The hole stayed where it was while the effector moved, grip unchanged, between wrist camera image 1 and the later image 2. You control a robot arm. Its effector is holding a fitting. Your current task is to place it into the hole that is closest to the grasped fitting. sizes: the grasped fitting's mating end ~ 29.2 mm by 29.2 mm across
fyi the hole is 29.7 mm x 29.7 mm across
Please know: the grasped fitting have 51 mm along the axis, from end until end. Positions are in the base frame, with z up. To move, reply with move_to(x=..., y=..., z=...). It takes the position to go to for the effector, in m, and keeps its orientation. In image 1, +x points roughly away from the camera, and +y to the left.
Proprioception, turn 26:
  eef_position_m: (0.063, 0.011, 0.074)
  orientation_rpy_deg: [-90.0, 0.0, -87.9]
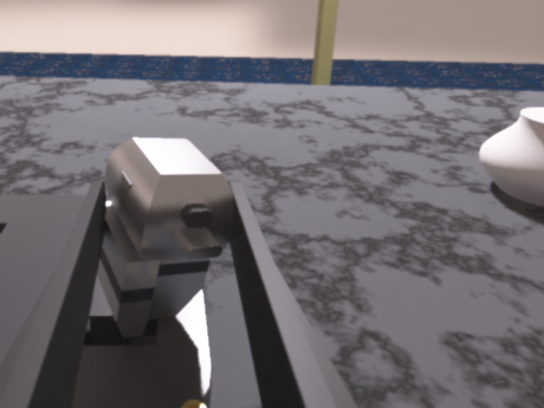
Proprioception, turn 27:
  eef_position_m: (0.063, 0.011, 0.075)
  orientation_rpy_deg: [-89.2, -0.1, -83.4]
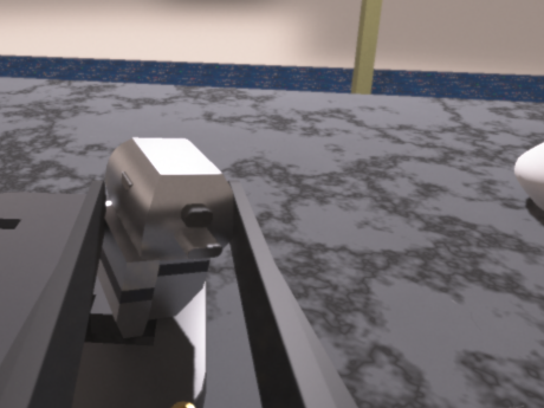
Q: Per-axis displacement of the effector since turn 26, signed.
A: (0.000, 0.000, 0.001)
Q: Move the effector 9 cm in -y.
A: move_to(x=0.063, y=-0.079, z=0.075)
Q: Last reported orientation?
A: [-89.2, -0.1, -83.4]
